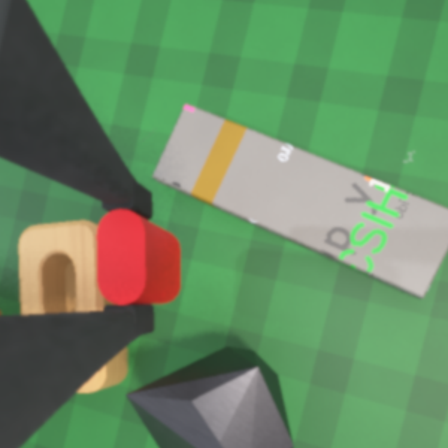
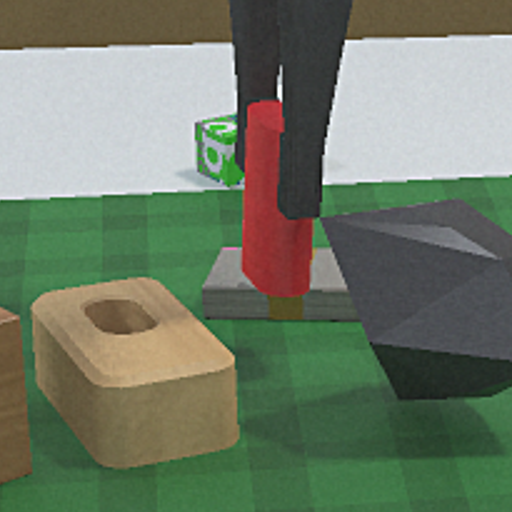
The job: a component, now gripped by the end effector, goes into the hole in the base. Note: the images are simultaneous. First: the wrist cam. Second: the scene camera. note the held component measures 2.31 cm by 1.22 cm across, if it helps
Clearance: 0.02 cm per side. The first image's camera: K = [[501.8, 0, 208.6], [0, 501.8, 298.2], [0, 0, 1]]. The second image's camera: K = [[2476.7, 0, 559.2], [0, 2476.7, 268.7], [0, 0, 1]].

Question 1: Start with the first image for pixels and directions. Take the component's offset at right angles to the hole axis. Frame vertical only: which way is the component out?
Toward the top
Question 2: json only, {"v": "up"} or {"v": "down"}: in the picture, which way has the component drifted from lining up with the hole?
{"v": "up"}
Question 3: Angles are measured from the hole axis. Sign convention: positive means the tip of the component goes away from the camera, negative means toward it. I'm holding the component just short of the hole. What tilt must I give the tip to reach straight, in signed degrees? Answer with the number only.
-4
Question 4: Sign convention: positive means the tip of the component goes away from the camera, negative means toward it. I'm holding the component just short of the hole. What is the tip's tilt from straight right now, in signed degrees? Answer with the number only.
4
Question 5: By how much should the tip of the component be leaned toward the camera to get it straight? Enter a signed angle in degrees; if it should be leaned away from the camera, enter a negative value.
4°
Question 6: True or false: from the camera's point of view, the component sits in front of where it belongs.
True
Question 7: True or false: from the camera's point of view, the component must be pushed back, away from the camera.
True
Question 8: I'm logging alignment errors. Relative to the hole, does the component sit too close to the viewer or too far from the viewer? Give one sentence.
It sits too close to the viewer.
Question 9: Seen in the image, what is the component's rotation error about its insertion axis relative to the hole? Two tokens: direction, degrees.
clockwise 2
